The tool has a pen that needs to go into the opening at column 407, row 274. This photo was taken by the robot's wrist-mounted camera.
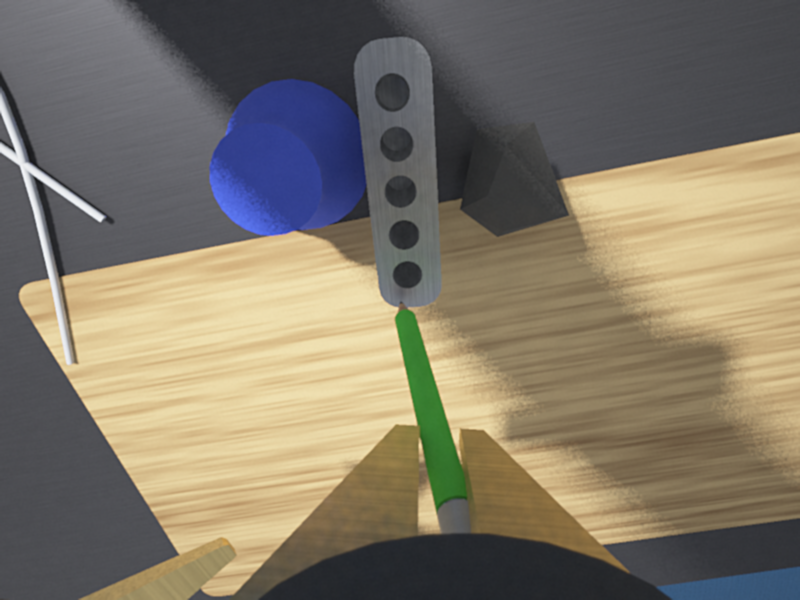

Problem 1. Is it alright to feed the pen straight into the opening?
No. Swing the pen's rear end 6° left and 2° towards the camera, pivoting on its leading end. Move the pen 3.2 mm right and 11.5 mm towards the camera. Then slide it straight in.

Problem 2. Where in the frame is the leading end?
(400,302)

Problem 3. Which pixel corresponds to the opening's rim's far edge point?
(407,288)

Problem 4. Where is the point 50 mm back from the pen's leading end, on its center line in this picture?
(419,374)

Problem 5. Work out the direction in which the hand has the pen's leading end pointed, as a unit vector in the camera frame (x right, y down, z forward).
[-0.12, -0.45, 0.89]

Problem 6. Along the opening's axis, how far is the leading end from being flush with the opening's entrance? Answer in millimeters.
2.0 mm

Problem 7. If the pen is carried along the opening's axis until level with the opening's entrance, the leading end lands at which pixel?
(400,300)

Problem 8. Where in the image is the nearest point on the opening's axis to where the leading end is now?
(407,276)
